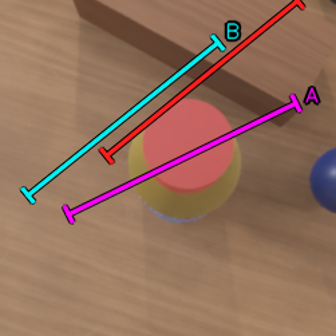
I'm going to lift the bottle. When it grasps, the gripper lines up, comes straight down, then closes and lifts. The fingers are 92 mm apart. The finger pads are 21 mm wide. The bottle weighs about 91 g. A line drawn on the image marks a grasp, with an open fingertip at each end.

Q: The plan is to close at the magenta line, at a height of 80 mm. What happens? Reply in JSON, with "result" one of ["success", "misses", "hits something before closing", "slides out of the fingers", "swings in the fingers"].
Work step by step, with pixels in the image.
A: Open fingertips: (68, 214) and (295, 103)
Way in: clear.
The fingers overlap it by 23 mm from their tips.
Width at the pads: 33 mm
Once gripped, the pads press on it about 30° from head-on.
Weight: about 91 g
Center of mass: (182, 172), 0 mm horizontally from the middle of where it's gripped
The pads can hold that.
Answer: {"result": "success"}
